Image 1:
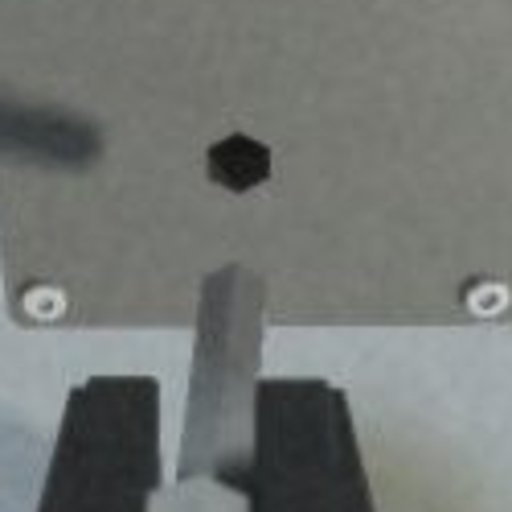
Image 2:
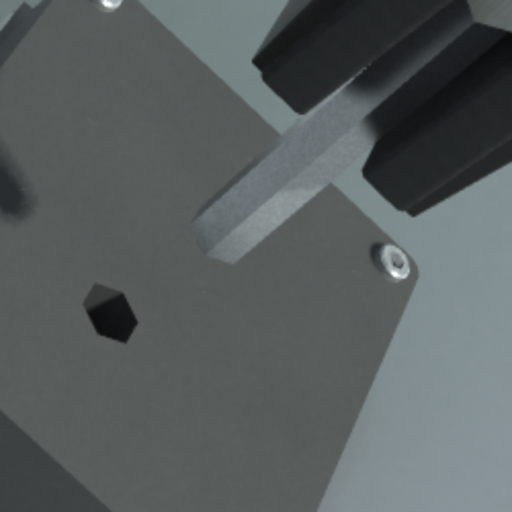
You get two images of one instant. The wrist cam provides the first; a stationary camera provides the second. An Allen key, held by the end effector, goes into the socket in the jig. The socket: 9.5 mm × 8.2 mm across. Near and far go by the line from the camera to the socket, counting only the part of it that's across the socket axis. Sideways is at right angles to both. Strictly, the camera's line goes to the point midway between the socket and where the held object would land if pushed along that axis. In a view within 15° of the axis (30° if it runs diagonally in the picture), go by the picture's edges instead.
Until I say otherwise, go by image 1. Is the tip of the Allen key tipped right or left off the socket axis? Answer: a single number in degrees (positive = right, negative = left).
4
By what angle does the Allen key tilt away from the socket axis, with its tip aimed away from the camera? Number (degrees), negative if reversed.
0
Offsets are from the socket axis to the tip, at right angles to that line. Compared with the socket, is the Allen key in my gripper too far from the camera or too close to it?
It's too far from the camera.
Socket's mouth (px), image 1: (238, 163)
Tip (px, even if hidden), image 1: (234, 290)
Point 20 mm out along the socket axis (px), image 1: (240, 251)
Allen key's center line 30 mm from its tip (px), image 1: (217, 471)
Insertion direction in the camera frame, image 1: [0.02, -0.58, 0.82]
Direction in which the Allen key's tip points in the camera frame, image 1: [0.09, -0.57, 0.82]
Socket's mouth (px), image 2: (110, 313)
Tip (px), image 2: (214, 237)
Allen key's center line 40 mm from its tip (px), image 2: (420, 58)
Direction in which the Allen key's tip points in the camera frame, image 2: [-0.46, 0.52, 0.72]
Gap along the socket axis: 24.6 mm
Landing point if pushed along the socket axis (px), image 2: (99, 320)
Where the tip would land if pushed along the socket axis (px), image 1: (232, 179)
